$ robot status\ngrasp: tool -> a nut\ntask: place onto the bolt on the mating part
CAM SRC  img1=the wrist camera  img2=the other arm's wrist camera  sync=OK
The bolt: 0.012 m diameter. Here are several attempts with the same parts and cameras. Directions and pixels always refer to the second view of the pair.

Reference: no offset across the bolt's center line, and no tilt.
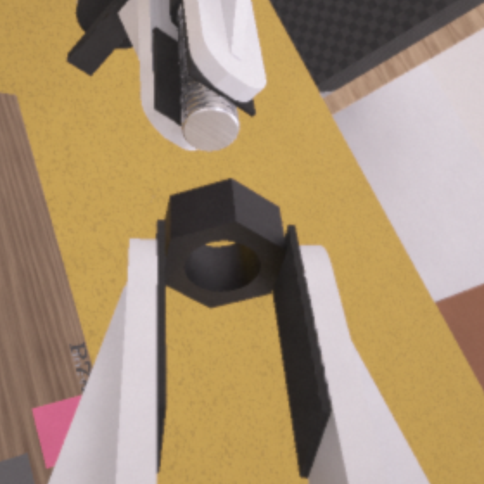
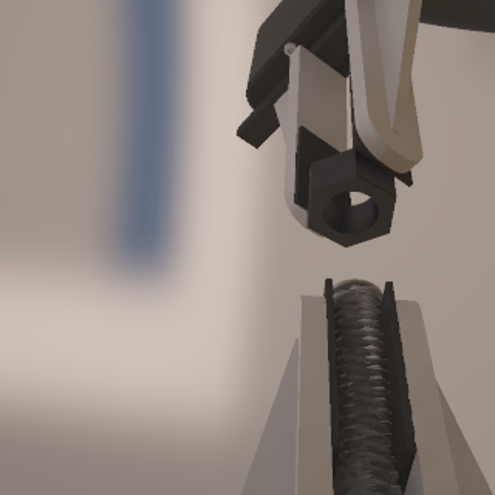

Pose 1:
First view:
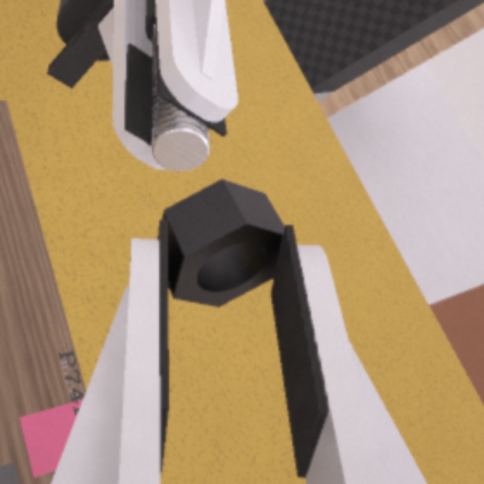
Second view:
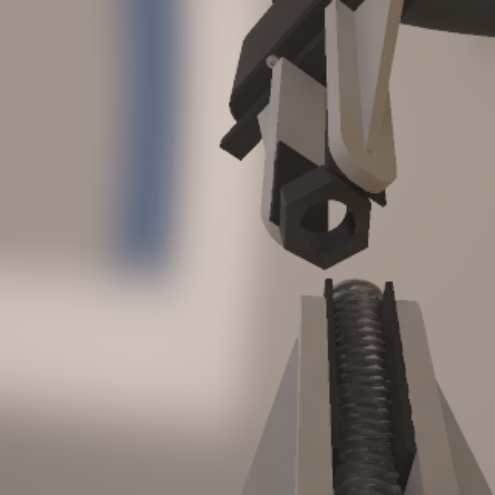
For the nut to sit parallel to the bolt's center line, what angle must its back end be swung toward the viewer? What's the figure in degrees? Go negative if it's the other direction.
17
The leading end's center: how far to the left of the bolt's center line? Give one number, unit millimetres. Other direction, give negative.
5.2
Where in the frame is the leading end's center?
(327,226)
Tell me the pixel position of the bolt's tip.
(354,298)
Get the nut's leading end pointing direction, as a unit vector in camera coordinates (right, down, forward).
[0.12, 0.30, -0.95]
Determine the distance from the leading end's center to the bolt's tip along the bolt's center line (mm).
21.9

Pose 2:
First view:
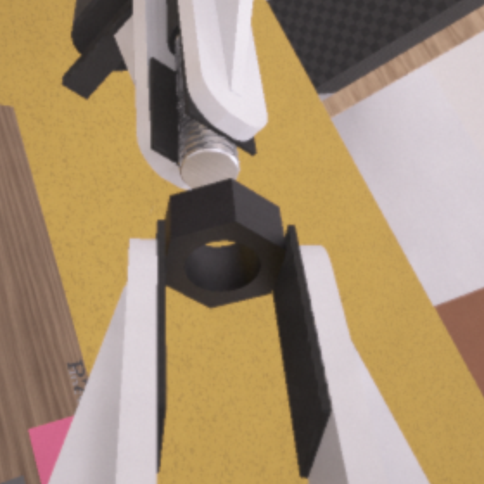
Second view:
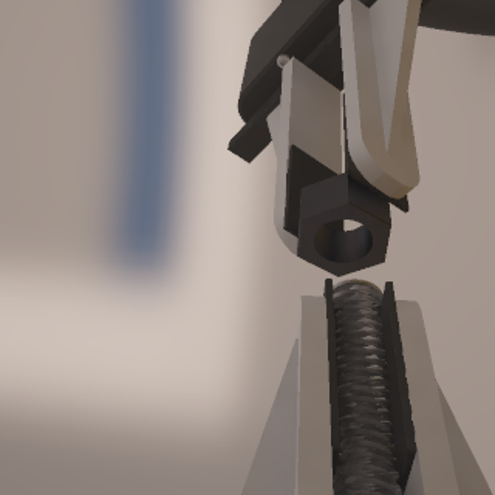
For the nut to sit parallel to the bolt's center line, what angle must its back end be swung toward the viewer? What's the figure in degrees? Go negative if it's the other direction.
0
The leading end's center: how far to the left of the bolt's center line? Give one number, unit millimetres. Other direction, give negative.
1.9
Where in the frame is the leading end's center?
(343,241)
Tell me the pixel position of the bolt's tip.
(354,298)
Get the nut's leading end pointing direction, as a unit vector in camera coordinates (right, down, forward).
[-0.04, 0.57, -0.82]
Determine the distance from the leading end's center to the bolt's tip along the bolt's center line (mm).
15.0

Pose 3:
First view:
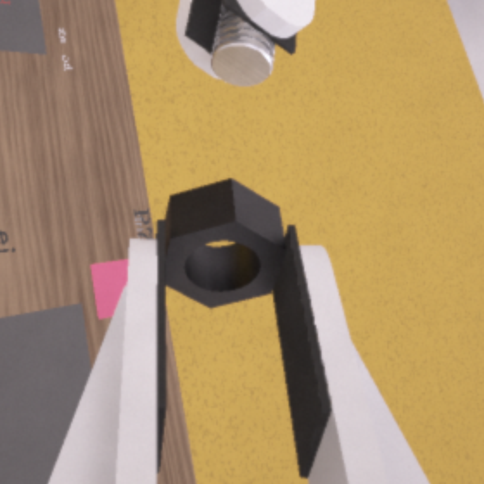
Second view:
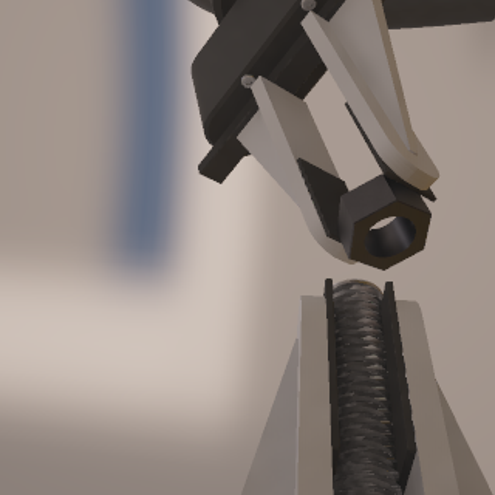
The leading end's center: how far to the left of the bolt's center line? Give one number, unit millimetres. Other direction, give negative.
-8.6
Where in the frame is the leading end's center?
(390,237)
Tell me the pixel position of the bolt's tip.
(354,298)
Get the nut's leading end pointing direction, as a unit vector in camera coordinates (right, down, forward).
[0.22, 0.55, -0.80]
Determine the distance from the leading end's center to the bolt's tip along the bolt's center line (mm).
26.3

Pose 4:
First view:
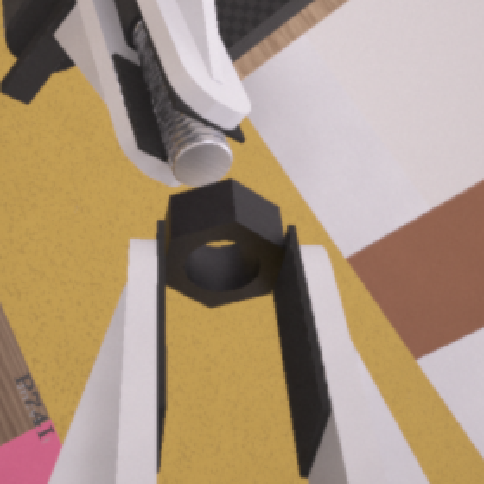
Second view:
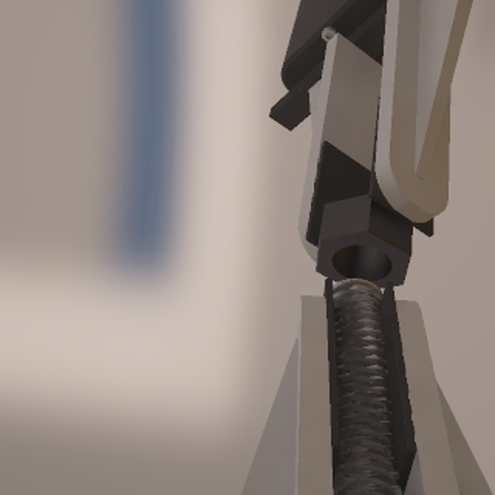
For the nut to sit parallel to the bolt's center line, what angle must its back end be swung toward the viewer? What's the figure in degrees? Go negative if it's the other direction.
-8
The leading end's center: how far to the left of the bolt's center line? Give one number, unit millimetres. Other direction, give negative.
-1.9
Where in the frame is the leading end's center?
(361,263)
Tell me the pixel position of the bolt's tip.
(354,298)
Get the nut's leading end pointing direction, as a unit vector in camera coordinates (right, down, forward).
[-0.15, 0.68, -0.71]
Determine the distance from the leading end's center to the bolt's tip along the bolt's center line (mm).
11.5
